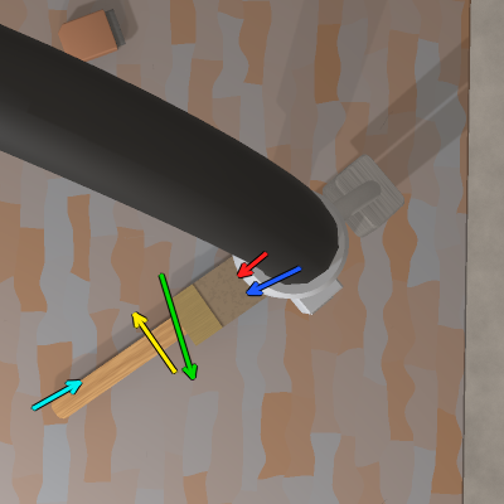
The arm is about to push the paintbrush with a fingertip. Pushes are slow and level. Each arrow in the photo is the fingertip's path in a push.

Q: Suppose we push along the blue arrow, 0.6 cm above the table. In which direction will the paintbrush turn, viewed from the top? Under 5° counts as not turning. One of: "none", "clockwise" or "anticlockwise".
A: none
